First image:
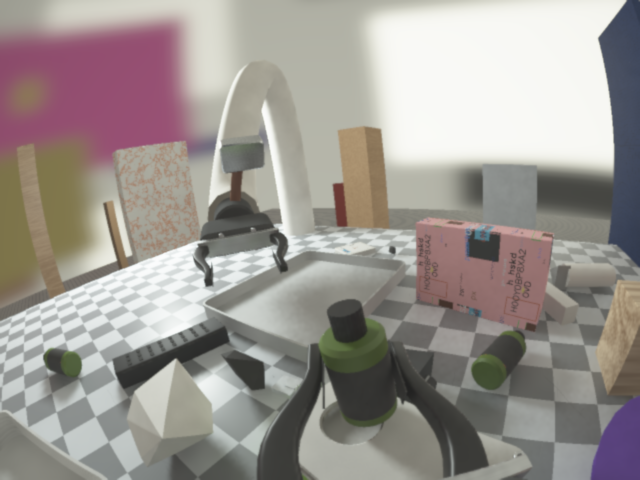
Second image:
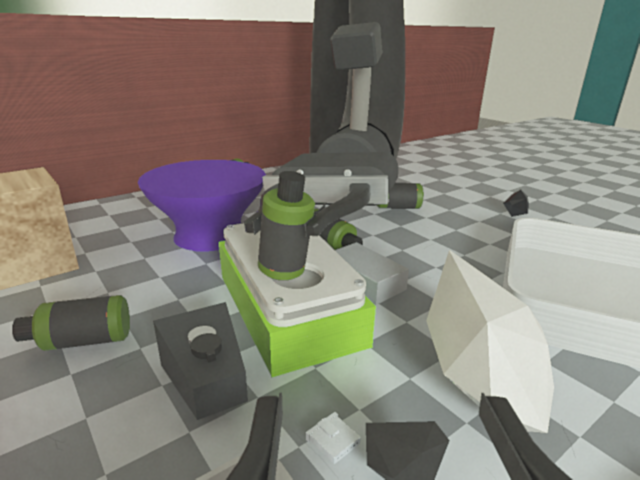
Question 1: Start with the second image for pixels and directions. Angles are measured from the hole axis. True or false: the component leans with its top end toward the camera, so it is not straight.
True

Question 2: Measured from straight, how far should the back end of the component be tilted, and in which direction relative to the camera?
5°, away from the camera

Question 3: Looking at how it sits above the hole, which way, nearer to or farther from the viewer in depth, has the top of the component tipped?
Toward the viewer

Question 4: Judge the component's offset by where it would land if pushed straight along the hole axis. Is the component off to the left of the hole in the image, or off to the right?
It's off to the left.

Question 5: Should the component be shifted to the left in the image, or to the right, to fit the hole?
It should be shifted to the right.

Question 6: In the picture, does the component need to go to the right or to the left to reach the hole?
It needs to go to the right.

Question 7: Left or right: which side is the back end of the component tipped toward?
Right

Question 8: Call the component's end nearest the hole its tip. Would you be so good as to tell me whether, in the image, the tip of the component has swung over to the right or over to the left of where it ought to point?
It has swung 7° over to the left.
